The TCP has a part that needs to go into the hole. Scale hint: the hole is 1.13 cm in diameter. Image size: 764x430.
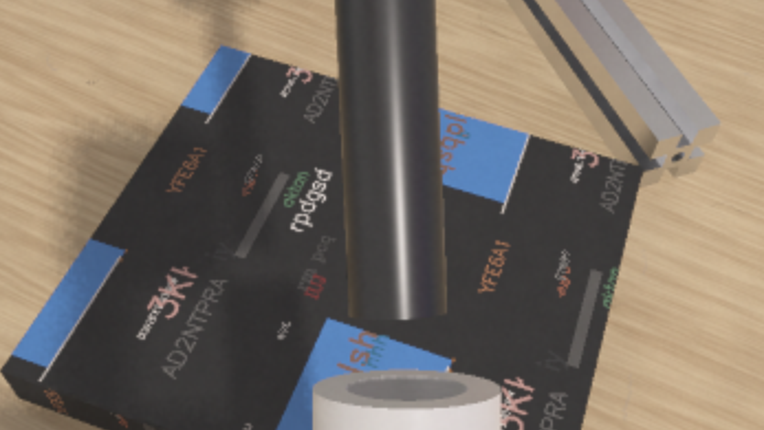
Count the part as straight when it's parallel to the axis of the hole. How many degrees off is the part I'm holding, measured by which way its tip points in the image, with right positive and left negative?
2.5°
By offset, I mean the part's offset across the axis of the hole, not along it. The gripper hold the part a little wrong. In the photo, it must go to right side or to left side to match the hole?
Right side
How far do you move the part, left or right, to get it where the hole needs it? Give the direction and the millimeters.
0.8 mm right
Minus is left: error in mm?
-0.8 mm
